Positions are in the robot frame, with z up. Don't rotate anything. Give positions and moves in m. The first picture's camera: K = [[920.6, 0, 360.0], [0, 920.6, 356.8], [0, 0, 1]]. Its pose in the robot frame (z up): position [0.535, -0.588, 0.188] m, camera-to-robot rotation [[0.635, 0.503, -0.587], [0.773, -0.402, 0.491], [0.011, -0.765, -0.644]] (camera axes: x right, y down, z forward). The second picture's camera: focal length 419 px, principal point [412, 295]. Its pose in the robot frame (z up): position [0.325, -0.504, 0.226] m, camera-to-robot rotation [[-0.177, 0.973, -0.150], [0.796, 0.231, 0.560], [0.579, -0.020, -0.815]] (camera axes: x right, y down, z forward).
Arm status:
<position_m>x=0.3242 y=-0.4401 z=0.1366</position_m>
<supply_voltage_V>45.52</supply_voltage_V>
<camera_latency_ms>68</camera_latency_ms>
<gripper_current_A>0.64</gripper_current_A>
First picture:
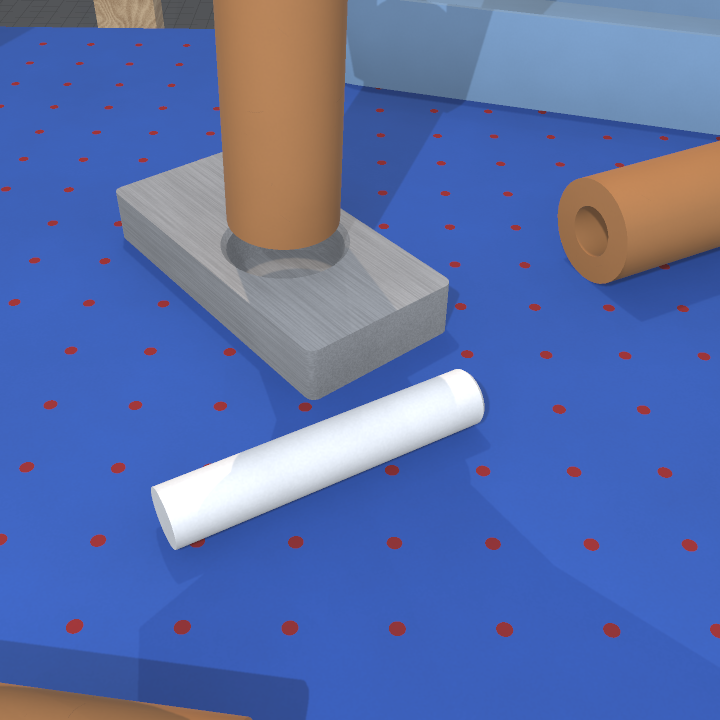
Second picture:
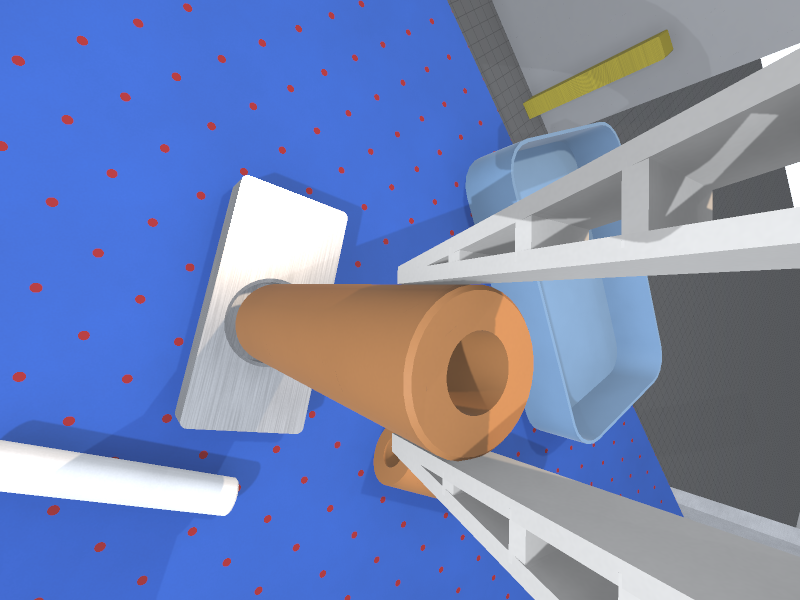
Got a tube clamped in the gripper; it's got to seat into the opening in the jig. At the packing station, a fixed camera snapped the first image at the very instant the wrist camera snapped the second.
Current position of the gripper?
x=0.3242 y=-0.4401 z=0.1366
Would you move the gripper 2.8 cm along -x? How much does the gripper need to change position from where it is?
x=-0.0280 y=0.0000 z=0.0000
